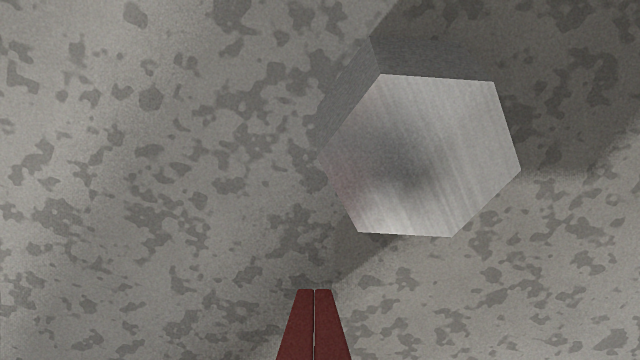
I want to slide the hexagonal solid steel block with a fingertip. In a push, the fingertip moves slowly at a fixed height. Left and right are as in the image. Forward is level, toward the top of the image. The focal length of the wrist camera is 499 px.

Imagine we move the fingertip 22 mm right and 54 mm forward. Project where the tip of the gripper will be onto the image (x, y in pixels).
(397, 157)

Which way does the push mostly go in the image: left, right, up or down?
up

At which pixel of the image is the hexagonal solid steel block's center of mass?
(410, 135)

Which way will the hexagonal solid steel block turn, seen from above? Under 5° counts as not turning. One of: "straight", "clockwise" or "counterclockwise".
straight
